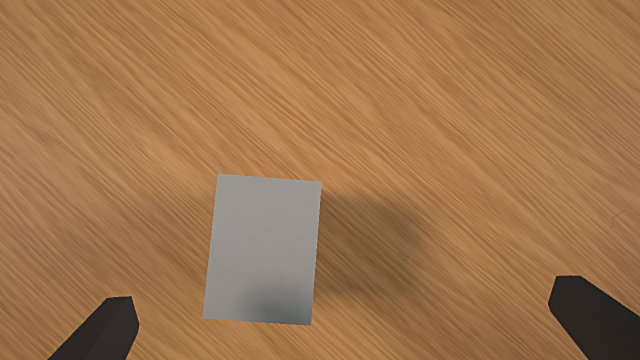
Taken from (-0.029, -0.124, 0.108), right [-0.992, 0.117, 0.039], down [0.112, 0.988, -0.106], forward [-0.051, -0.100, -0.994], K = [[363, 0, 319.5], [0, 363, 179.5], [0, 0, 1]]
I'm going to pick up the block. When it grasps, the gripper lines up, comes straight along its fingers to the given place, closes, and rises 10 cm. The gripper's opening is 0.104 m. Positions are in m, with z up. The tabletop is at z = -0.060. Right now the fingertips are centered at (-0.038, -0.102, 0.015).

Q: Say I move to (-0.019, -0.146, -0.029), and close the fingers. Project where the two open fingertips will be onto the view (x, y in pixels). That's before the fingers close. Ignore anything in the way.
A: (130, 166) and (406, 157)

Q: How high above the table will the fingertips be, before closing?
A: 0.031 m

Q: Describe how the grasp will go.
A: It's held firmly, and lifts cleanly.
